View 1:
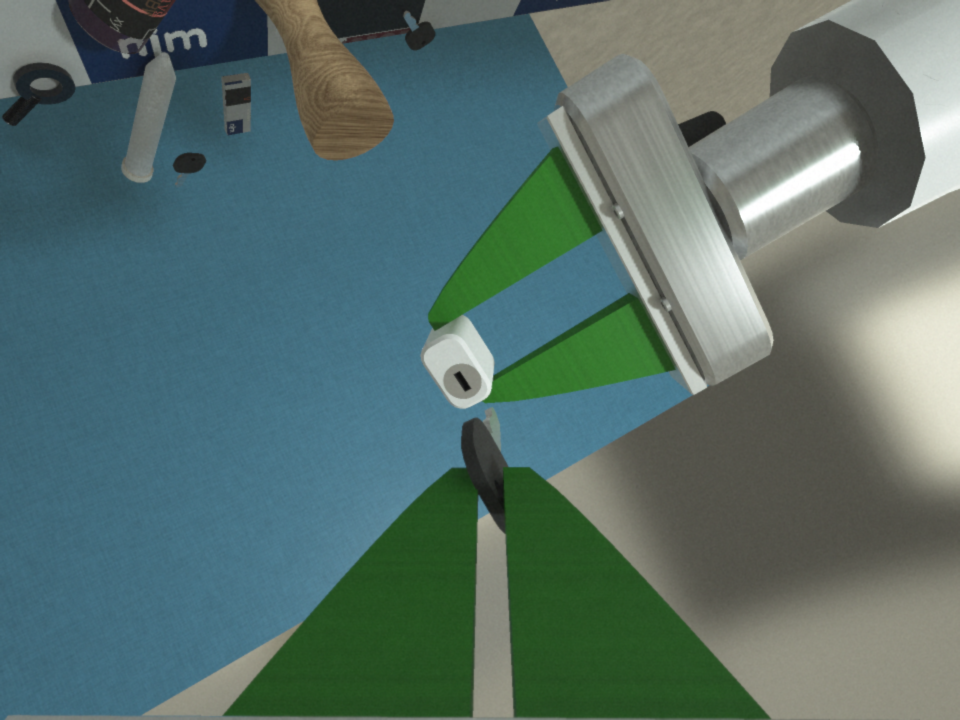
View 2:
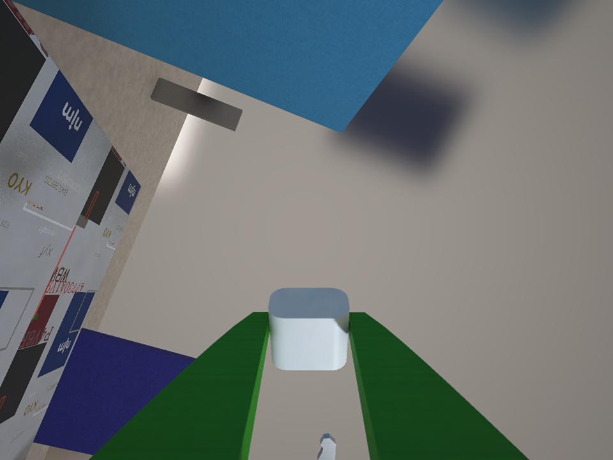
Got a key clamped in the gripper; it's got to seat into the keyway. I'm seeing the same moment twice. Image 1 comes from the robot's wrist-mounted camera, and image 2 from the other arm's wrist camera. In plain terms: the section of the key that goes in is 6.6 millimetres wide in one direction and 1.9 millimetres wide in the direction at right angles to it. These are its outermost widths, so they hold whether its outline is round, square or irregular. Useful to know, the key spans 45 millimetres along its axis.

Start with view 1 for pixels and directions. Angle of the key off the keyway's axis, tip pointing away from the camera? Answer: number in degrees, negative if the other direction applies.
3

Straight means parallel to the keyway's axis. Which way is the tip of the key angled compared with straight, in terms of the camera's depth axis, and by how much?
Away from the camera, 3°

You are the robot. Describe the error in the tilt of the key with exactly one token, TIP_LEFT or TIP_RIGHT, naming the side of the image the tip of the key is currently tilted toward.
TIP_LEFT

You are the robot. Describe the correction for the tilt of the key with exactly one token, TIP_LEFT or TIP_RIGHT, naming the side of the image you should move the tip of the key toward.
TIP_RIGHT

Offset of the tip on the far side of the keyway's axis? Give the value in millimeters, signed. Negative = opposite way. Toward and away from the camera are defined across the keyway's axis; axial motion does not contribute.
-5.0

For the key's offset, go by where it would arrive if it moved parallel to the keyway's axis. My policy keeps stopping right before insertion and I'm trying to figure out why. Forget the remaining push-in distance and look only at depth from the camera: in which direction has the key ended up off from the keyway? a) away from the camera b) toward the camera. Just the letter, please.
b

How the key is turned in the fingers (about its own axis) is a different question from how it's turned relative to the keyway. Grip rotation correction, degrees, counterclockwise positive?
-26°

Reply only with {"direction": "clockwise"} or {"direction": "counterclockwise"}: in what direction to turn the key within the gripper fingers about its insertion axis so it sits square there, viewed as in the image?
{"direction": "clockwise"}
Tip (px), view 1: (491, 411)
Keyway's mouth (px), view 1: (462, 381)
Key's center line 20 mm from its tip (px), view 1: (491, 445)
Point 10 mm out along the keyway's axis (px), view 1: (459, 394)
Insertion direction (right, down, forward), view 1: [0.08, -0.37, 0.93]
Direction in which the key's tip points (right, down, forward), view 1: [0.02, -0.33, 0.94]
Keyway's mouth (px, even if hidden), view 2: (318, 355)
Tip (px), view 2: (326, 436)
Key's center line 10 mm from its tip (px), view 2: (325, 455)
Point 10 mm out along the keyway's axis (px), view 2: (318, 376)
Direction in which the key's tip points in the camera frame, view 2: [-0.01, -0.93, -0.37]
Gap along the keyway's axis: 27.1 mm
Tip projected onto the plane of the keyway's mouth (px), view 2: (328, 381)
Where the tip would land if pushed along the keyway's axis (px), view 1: (495, 373)
